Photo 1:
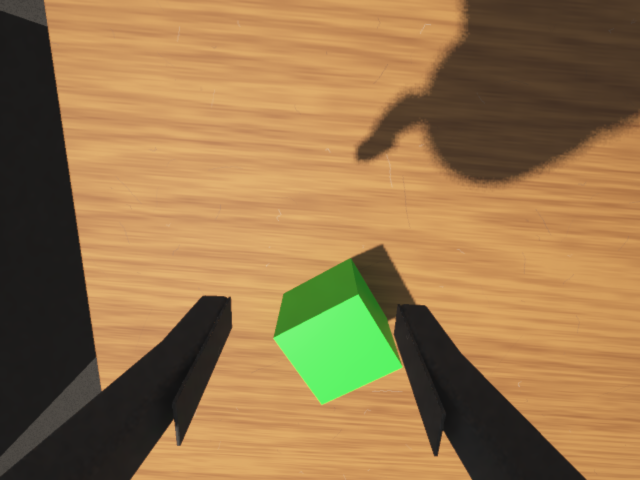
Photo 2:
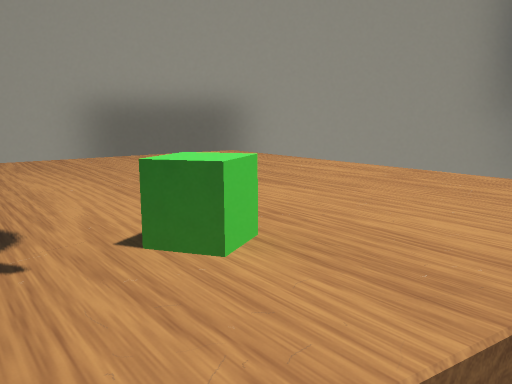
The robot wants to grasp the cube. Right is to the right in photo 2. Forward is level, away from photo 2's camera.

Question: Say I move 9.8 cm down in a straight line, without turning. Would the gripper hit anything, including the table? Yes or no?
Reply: No
